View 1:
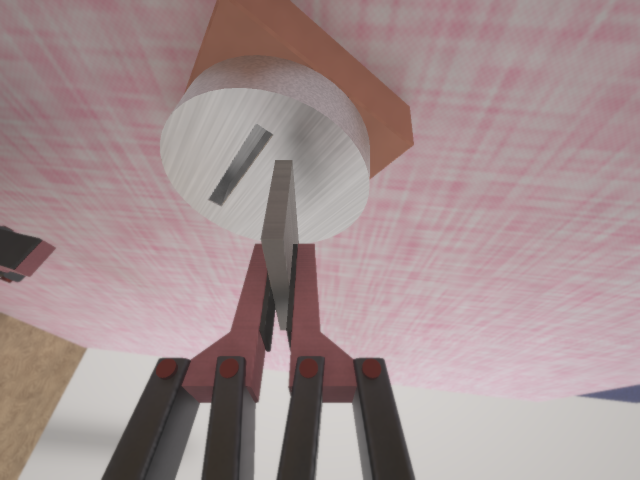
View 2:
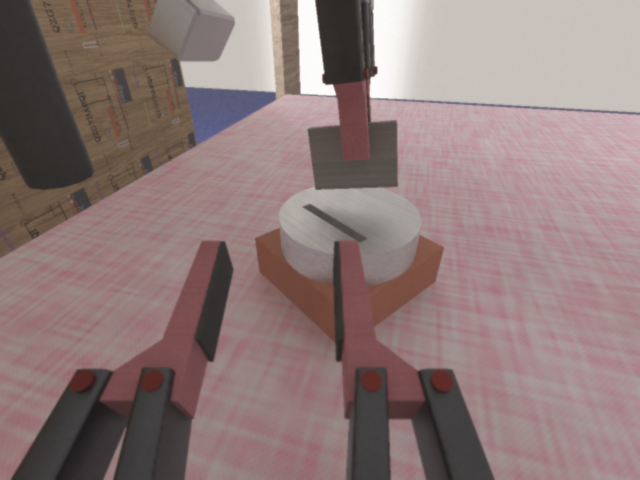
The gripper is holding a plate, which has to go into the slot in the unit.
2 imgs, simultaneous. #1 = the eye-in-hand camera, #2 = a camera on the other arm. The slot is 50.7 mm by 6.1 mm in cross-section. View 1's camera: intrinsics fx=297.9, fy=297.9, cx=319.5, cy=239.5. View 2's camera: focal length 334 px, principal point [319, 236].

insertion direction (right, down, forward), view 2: [0.00, 0.83, 0.56]
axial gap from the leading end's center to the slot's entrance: 12.2 mm
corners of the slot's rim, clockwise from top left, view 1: [256, 124], [272, 134], [221, 206], [208, 199]
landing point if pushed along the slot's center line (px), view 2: [354, 204]
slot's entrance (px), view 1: [235, 171]
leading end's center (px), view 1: [289, 214]
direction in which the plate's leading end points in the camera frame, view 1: [0.00, -0.73, 0.68]
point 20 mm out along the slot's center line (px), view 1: [221, 209]

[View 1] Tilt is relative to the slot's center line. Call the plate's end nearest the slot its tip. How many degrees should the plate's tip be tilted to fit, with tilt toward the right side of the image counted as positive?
3°

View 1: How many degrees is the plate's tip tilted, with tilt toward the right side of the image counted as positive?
-3°
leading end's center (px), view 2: [355, 187]
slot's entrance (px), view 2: [332, 221]

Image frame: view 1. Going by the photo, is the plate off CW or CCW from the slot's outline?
It's off 36° CCW.

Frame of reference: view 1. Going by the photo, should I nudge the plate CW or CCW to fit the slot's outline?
Nudge it 36° CW.
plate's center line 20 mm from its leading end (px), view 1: [285, 253]

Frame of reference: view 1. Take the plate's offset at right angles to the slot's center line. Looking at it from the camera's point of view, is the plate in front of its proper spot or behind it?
behind

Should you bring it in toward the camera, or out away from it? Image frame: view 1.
In toward the camera
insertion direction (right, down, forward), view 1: [0.11, -0.82, 0.56]

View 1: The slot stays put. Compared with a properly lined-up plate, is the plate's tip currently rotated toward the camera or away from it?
The tip is rotated 10° away from the camera.

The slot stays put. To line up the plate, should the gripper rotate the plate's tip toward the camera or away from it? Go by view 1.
Rotate the tip 10° toward the camera.
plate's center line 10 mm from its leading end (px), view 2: [354, 171]
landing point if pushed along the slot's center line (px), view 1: [294, 192]

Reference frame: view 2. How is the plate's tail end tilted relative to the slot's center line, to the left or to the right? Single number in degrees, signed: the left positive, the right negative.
7
